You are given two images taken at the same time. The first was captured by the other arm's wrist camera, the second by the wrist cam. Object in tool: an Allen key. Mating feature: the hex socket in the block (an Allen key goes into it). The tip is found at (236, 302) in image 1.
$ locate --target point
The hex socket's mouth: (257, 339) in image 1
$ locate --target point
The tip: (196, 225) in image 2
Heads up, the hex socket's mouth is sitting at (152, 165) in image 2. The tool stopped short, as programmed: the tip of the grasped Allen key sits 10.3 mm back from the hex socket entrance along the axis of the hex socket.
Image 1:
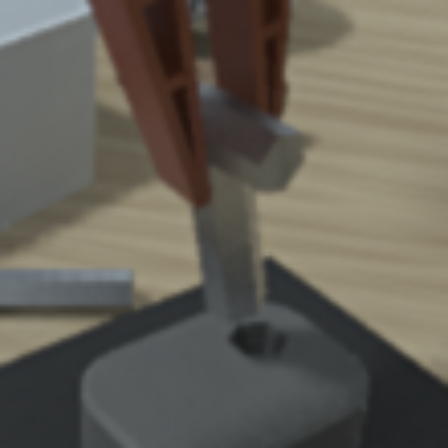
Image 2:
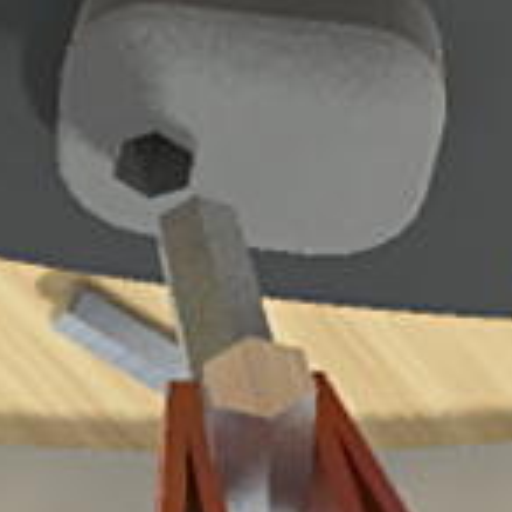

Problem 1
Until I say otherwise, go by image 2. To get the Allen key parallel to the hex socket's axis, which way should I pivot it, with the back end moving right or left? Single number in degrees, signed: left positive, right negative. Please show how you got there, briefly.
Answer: Tip at (196, 225)
30 mm back along its center line: (245, 425)
If it were straight, that would be at (158, 434)
The difference has a component of 82.9 px right
At about 11.04 px/mm, that's 82.9 / 11.04 = 7.5 mm
Its back end leans asin(7.5 / 30) = 14° that way, so its tip points left
=> +14

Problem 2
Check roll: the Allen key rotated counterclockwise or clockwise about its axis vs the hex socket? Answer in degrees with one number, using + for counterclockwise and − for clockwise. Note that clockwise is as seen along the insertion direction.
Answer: +7

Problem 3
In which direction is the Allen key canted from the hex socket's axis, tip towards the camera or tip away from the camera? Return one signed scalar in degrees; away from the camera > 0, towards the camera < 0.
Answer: +4

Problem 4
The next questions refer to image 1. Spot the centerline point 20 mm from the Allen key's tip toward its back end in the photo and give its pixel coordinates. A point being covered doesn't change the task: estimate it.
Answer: (224, 210)

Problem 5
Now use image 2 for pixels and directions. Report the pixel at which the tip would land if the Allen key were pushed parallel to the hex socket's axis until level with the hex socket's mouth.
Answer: (205, 167)

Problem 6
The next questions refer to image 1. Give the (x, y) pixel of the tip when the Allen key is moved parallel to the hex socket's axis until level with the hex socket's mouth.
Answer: (232, 354)
